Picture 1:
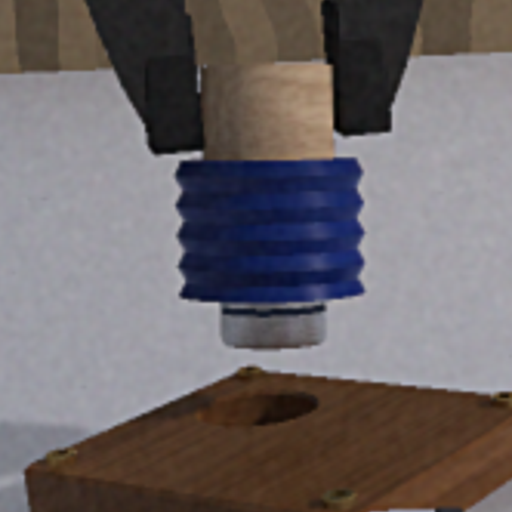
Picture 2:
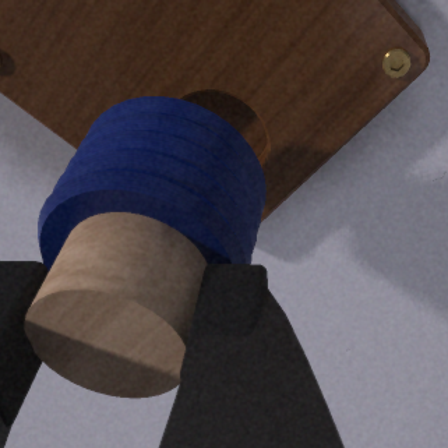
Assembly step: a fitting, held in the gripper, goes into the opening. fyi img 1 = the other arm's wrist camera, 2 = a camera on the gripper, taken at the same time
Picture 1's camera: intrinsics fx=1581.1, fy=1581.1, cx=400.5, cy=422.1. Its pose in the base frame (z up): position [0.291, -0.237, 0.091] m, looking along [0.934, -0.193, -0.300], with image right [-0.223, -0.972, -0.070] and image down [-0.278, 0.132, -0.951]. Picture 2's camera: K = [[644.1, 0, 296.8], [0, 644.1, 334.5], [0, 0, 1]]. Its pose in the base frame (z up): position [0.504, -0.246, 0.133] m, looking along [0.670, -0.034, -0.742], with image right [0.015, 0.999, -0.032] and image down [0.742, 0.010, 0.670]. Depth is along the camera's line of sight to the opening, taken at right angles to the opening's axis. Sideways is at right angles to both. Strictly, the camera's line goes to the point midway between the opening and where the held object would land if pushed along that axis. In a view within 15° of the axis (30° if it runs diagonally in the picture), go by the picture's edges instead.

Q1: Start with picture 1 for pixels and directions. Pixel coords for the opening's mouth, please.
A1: [257, 407]
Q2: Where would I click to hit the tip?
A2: [274, 342]
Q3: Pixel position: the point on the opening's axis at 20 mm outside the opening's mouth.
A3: [246, 299]
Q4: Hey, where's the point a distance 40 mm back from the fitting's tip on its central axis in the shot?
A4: [267, 110]
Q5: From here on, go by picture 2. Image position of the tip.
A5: [185, 156]
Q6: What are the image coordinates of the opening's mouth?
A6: [215, 144]
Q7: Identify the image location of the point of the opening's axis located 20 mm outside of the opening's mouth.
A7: [201, 194]
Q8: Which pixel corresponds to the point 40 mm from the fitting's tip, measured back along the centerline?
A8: [123, 309]
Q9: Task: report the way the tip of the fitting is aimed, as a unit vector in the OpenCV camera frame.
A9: [0.11, -0.74, 0.66]
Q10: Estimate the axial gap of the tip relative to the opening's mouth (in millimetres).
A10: 12.5 mm
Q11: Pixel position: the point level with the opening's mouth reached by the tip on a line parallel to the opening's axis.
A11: [195, 127]
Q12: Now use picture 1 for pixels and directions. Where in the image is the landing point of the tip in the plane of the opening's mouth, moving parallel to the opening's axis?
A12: [280, 410]
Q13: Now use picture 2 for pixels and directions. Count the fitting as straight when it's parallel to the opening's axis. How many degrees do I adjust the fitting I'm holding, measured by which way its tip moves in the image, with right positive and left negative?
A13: -2.0°
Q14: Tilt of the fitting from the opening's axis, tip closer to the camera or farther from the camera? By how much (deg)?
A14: closer, 7.3°
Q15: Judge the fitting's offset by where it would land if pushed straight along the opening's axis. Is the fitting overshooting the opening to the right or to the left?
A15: left
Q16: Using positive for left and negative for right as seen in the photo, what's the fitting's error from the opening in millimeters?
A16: +4.8 mm
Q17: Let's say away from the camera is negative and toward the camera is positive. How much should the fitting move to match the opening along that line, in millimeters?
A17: -2.0 mm
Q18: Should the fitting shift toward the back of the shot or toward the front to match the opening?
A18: Toward the back
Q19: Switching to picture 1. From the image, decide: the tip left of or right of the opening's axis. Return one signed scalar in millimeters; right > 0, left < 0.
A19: 4.1
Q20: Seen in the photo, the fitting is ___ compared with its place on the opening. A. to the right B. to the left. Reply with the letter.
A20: A
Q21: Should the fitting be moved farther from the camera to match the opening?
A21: Yes
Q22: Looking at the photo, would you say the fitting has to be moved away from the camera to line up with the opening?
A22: Yes
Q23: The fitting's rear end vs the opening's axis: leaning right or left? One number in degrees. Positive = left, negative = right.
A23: -3.8
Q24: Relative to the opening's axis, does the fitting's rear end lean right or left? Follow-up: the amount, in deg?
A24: right, 3.8°
